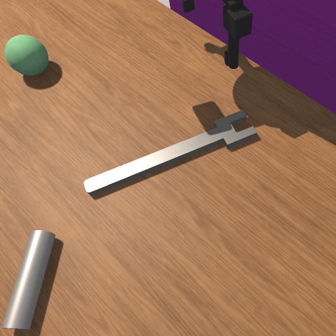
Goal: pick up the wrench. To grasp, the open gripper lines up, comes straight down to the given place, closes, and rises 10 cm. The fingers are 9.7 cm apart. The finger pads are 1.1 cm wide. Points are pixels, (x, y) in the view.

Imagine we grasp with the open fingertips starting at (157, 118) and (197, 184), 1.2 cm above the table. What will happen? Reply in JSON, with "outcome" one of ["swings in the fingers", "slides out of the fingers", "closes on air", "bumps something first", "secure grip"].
{"outcome": "closes on air"}
